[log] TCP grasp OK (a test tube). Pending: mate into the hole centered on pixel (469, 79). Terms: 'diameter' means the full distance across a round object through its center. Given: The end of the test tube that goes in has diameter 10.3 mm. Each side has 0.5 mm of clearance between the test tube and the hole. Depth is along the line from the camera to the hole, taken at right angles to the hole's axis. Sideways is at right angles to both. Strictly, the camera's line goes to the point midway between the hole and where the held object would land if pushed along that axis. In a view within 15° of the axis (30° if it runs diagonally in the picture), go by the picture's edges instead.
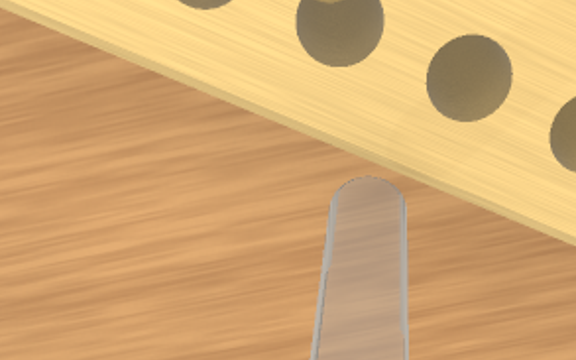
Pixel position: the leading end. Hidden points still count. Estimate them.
(368, 210)

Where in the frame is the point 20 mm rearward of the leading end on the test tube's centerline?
(363, 281)

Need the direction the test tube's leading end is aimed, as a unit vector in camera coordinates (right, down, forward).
[0.07, -0.57, 0.82]

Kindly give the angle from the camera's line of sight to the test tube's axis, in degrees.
25

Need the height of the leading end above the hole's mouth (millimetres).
6.8

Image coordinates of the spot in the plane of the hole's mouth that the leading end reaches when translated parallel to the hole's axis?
(365, 192)

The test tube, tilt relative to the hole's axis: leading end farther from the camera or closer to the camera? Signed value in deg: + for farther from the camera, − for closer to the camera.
-2

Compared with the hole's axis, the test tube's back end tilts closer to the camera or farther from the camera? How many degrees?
2 degrees farther

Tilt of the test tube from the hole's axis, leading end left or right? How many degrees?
6 degrees right

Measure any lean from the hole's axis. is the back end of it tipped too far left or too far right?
left

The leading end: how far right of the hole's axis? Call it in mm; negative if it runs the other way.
-17.7

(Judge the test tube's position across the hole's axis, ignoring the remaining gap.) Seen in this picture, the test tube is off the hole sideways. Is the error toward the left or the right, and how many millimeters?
Toward the left, 17.7 mm

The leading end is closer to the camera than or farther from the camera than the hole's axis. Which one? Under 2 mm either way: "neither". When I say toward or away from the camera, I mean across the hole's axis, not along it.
Farther
